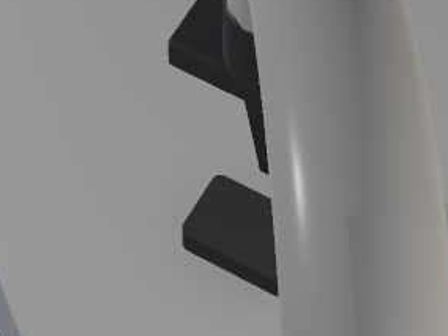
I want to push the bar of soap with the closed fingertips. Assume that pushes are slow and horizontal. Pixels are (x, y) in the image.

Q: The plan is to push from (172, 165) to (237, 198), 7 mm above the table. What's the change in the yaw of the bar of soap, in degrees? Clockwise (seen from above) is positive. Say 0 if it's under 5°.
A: 14
